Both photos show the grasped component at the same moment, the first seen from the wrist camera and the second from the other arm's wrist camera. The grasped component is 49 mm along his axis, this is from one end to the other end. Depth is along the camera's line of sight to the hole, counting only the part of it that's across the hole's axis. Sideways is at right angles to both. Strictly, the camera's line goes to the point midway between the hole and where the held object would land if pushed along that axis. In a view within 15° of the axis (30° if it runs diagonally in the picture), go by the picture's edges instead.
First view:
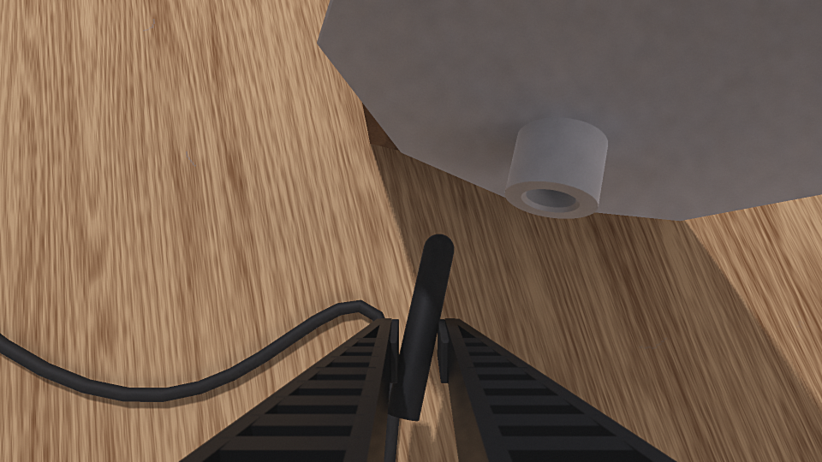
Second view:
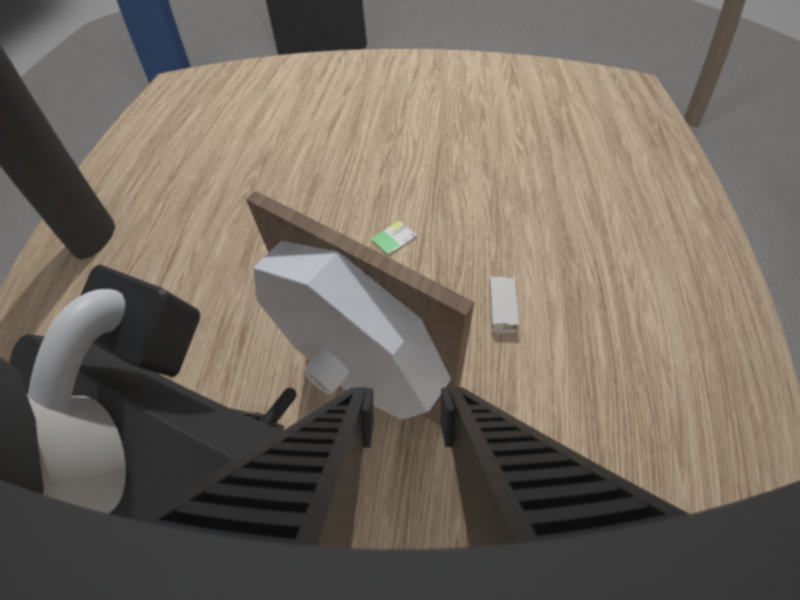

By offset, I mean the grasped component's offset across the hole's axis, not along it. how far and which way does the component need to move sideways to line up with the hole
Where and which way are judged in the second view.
7.7 mm right
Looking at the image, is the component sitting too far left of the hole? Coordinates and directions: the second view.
Yes
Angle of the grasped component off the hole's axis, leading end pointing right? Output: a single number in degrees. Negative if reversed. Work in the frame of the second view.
-2
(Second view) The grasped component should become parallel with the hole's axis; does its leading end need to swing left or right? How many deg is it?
2° right
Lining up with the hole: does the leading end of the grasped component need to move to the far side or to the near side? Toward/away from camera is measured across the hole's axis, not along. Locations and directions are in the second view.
Near side
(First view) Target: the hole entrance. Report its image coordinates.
[549, 201]
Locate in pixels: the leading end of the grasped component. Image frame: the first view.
[442, 235]
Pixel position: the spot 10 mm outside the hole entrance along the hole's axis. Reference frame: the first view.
[541, 243]
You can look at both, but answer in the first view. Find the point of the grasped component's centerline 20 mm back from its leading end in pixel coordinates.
[426, 304]
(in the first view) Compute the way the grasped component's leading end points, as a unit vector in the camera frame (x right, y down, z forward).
[0.22, -0.94, 0.26]
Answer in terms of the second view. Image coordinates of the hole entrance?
[317, 382]
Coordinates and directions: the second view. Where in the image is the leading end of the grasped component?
[294, 389]
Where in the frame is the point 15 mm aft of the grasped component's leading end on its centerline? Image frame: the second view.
[279, 408]
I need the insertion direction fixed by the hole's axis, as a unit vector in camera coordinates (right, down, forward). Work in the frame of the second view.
[0.57, -0.70, 0.43]
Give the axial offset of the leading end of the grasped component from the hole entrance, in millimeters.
6.3
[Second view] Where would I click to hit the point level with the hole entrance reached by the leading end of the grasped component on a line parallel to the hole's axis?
[300, 381]
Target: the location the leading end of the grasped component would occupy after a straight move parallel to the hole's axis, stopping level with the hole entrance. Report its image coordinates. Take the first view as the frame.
[447, 214]
